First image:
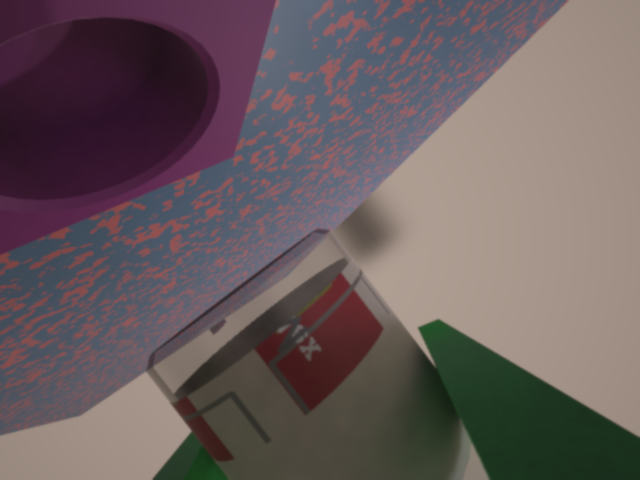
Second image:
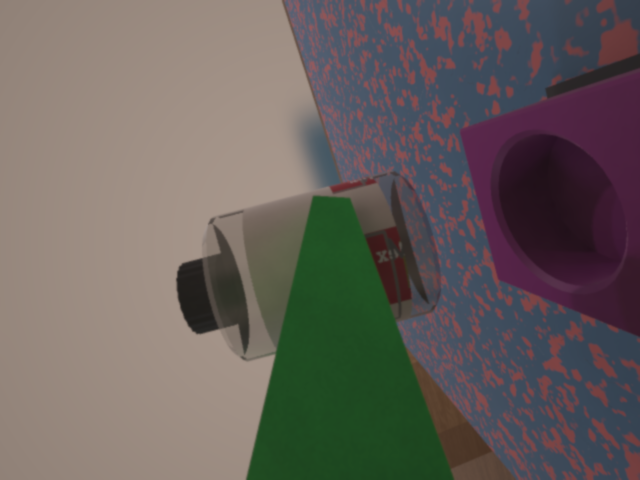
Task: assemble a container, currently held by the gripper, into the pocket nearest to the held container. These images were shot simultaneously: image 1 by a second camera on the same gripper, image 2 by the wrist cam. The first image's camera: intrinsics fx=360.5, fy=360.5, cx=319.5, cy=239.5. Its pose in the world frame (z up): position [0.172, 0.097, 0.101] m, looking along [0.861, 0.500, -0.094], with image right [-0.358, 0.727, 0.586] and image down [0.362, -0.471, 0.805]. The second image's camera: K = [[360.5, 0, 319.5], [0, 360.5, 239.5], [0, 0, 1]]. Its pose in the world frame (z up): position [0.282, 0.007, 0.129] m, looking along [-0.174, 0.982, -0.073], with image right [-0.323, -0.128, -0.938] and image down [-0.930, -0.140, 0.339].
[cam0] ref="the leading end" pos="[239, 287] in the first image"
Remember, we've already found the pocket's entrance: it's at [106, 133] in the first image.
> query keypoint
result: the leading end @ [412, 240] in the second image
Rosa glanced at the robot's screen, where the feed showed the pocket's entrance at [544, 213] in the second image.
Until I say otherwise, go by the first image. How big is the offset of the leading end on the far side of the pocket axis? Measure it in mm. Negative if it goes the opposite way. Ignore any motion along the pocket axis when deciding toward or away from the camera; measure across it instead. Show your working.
The first image: leading end at [239, 287], pocket at [106, 133]
The second image: leading end at [412, 240], pocket at [544, 213]
Let g be the gap along the axis, d the offset away from the first image's camera, and s the offset to the right in the first image
s ≈ 4.6 mm
In the first image it looks 38.5 mm out along the axis: 0.82 g + 0.57 d - 0.02 s = 38.5
In the second image it looks -6.9 mm across the axis (down is positive): -1.0 d - 0.08 s = -6.9
Solving: g = 42.5 mm, d = 6.5 mm
Answer: 6.5
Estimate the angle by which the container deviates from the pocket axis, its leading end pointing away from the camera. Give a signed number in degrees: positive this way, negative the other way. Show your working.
If it were straight, the container would be seen about 83° from end-on
It's seen about 89° from end-on
Its tail end leans 89 - 83 = 6° away from the camera, so its leading end points toward the camera
Answer: -6
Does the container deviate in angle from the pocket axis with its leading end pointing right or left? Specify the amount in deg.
left, 3°
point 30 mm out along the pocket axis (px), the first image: [185, 248]
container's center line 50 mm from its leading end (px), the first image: [376, 466]
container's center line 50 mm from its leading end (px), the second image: [264, 279]
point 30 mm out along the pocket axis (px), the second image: [459, 245]
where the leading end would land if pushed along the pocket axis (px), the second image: [527, 197]
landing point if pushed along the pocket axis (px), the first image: [137, 139]
